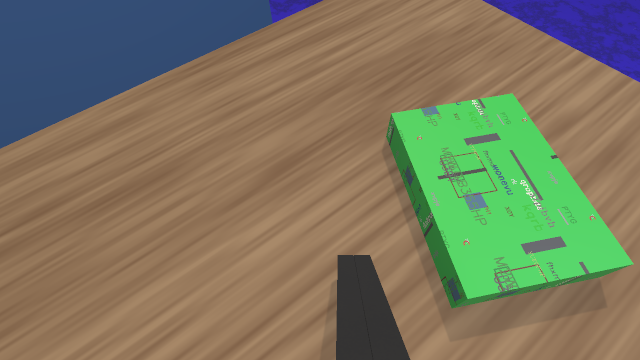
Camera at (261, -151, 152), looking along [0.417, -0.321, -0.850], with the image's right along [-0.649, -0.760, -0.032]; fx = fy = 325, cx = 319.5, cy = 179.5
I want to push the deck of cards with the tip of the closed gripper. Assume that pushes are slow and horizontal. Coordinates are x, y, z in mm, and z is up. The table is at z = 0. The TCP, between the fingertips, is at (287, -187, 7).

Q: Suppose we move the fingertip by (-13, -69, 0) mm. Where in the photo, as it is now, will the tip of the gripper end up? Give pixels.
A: (471, 197)

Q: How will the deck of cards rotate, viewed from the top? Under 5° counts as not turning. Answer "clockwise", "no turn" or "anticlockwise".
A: no turn

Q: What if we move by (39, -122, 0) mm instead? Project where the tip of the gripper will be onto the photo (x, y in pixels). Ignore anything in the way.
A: (453, 92)

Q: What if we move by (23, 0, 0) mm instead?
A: (319, 232)
